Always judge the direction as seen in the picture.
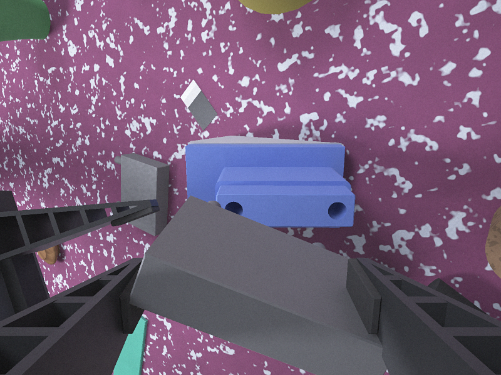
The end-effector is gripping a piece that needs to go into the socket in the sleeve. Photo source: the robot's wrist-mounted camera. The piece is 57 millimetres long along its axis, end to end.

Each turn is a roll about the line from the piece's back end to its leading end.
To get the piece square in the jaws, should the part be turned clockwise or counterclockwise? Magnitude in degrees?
counterclockwise, 22.0 degrees
